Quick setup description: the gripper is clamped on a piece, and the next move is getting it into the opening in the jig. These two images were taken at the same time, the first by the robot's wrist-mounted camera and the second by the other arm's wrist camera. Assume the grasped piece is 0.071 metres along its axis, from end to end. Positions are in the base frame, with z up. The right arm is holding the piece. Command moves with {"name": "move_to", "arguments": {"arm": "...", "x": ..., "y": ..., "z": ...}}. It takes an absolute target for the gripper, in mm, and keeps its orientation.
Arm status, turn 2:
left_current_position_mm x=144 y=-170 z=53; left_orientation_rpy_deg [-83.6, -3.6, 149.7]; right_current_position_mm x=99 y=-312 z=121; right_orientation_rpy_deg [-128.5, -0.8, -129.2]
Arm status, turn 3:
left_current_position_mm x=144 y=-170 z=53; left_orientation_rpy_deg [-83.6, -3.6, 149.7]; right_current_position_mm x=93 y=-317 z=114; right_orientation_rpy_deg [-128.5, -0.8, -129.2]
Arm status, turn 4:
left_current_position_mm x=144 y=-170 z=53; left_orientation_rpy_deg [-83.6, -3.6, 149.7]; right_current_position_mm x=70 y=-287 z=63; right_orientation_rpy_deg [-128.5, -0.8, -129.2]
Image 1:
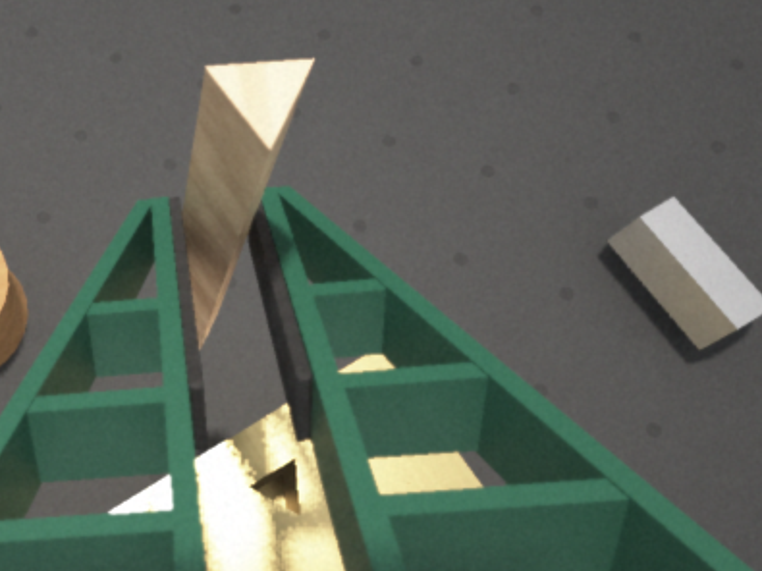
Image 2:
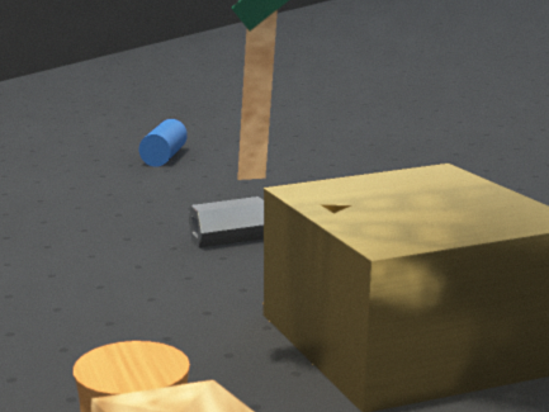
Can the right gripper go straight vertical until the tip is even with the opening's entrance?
{"name": "move_to", "arguments": {"arm": "right", "x": 70, "y": -287, "z": 52}}
